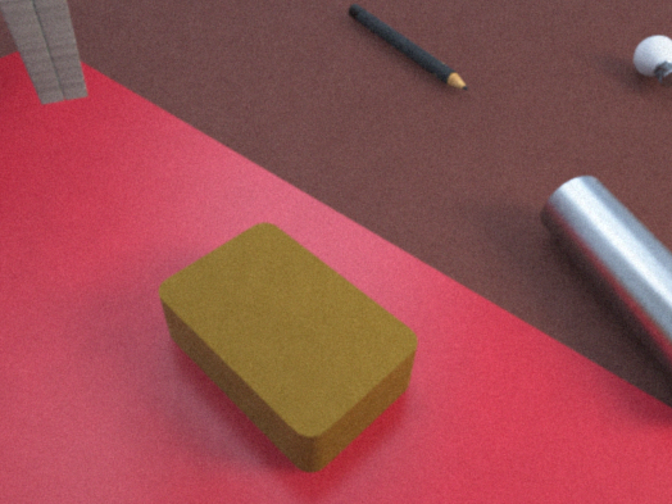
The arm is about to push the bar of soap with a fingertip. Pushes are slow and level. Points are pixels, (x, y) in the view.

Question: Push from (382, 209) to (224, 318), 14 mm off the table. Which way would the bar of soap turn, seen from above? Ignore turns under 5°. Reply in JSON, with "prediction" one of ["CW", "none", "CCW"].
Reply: {"prediction": "CCW"}
